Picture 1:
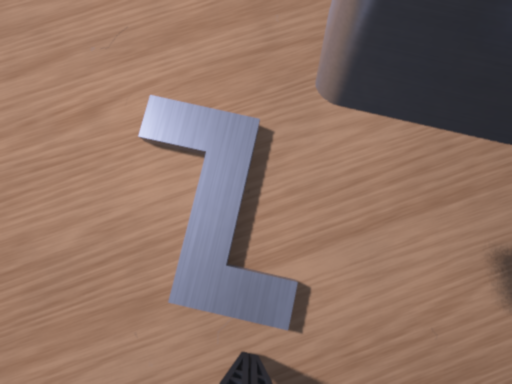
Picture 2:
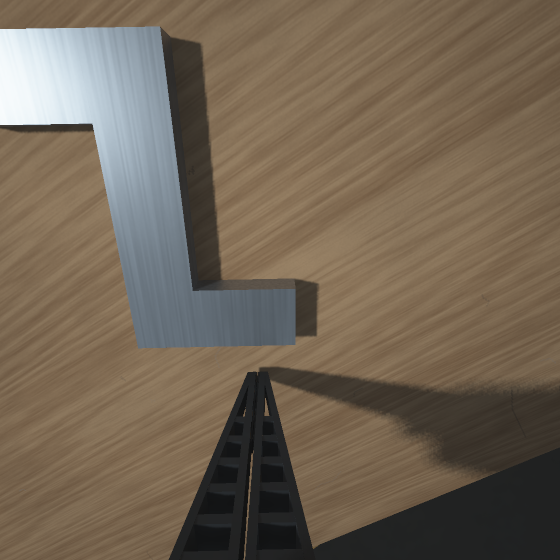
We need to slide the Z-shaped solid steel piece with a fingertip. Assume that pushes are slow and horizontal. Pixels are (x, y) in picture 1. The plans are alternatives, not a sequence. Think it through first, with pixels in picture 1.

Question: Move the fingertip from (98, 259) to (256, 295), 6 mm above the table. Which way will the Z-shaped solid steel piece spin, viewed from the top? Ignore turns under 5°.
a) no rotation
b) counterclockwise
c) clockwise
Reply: Center of mass: (216, 207)
Looking along the push, its line passes 42 mm right of the center of mass.
Pushing on the right turns it counterclockwise.
Answer: b

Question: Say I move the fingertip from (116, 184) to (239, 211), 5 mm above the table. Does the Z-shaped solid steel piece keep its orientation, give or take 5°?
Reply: Center of mass: (216, 207)
Looking along the push, its line passes 1 mm left of the center of mass.
That leaves almost no lever to turn it.
Answer: Yes.

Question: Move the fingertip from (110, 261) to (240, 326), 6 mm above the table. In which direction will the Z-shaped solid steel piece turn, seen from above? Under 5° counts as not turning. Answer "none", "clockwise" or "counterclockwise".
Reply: Center of mass: (216, 207)
Looking along the push, its line passes 52 mm right of the center of mass.
Pushing on the right turns it counterclockwise.
Answer: counterclockwise
